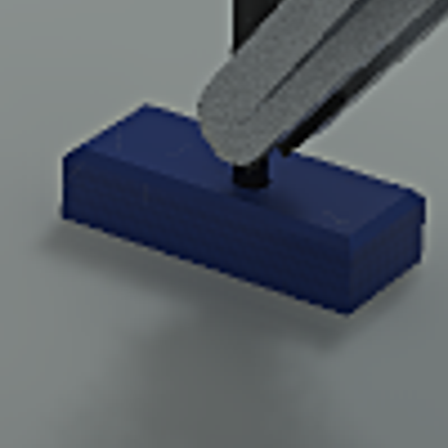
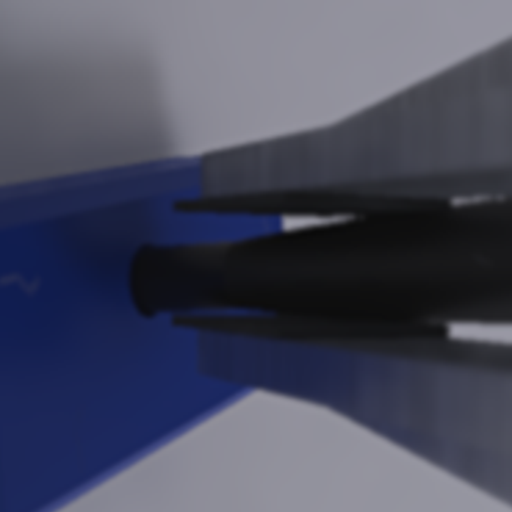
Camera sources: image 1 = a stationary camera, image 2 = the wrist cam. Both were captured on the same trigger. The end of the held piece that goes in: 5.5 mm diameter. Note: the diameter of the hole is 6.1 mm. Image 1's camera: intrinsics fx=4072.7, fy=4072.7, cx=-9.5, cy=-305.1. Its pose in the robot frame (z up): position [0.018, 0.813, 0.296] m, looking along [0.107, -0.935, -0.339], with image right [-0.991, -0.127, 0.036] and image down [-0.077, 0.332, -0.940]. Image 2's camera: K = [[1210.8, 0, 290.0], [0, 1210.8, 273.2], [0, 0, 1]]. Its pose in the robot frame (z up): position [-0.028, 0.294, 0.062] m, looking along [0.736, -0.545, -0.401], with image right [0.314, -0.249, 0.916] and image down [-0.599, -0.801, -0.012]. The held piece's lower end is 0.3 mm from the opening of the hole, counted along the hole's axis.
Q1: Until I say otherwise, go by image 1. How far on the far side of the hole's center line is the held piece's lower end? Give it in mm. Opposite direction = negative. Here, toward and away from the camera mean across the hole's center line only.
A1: 0
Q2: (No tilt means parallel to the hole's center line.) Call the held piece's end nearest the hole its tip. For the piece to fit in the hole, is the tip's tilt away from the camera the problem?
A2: Yes
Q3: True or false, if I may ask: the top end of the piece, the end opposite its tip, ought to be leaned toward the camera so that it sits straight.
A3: False
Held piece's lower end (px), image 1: (249, 178)
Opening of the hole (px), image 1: (250, 180)
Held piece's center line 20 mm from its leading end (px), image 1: (257, 64)
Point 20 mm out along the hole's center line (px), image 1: (258, 63)
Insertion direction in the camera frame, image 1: [-0.04, 0.94, 0.34]
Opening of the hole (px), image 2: (148, 280)
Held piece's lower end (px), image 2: (152, 279)
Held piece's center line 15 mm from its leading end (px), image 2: (321, 270)
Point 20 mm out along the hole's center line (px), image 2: (382, 277)
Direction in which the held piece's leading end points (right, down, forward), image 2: [-0.90, 0.05, 0.43]
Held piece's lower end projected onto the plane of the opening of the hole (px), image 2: (149, 279)
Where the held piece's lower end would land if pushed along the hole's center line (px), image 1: (249, 180)
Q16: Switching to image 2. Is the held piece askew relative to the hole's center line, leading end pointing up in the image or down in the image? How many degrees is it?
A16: Down, 2.0°
